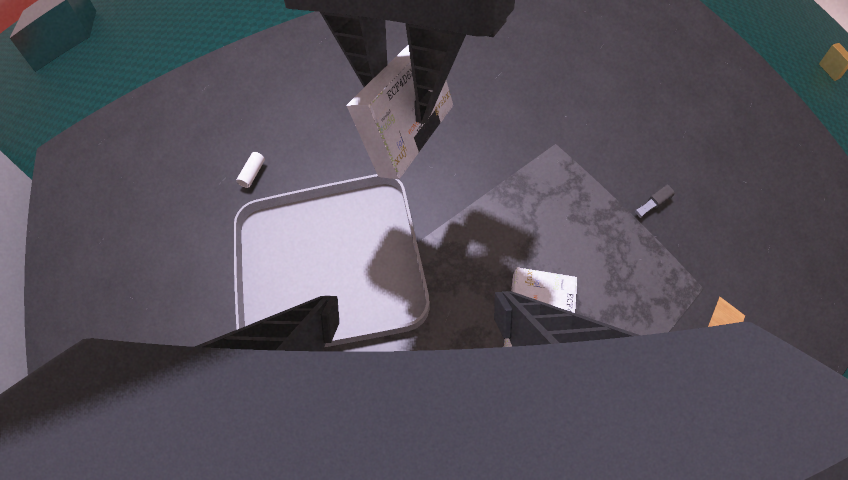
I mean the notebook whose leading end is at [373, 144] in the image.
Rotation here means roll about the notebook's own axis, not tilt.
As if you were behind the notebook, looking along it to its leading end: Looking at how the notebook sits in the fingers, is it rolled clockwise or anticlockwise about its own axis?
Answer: clockwise
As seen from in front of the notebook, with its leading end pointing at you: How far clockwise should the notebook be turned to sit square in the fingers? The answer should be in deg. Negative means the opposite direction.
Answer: +15
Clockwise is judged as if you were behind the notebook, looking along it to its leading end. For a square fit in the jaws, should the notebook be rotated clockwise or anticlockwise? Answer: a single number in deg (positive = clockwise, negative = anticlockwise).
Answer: -15
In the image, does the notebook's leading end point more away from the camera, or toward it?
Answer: toward
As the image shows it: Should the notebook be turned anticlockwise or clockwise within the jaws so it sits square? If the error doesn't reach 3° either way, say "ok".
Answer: clockwise
